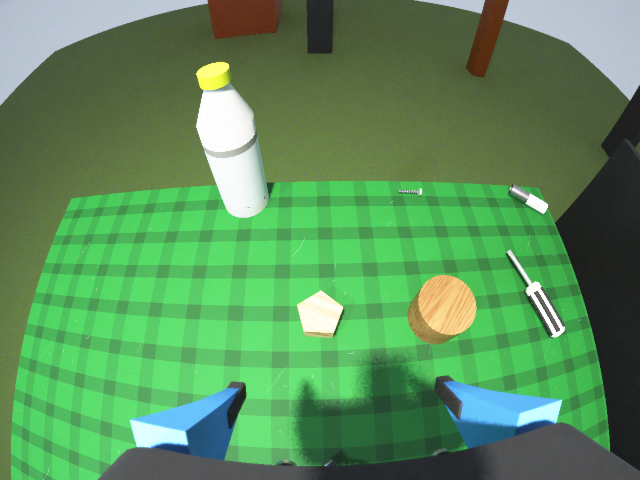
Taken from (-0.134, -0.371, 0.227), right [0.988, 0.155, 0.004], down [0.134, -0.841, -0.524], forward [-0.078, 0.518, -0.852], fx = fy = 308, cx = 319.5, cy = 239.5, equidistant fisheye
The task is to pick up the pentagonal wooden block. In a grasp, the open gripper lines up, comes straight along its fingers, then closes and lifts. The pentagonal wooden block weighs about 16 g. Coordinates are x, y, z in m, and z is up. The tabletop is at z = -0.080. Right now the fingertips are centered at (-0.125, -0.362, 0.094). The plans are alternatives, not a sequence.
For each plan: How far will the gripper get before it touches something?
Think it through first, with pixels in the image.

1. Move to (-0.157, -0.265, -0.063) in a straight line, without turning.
Path of the gripper's tip: (342, 391) to (312, 300)
Height above the table: 0.174 m to 0.017 m
Nothing is in the way.
Answer: All the way

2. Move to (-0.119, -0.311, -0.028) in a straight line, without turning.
Path of the gripper's tip: (342, 391) to (347, 342)
Height above the table: 0.174 m to 0.052 m
Nothing is in the way.
Answer: All the way
